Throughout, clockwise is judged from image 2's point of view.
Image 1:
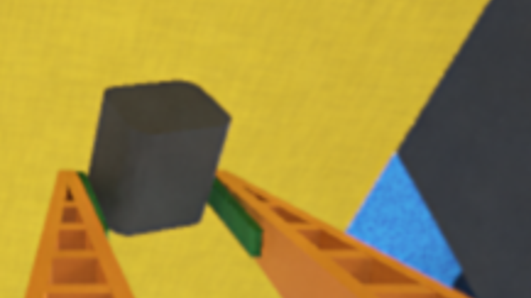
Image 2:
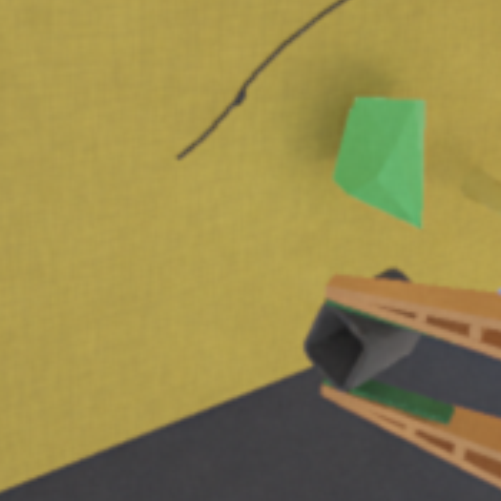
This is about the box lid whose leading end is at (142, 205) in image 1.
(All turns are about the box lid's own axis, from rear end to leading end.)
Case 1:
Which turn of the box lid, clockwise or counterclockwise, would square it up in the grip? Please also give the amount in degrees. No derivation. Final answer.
Counterclockwise, 19.0°
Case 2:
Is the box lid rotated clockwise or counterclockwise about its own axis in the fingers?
Clockwise
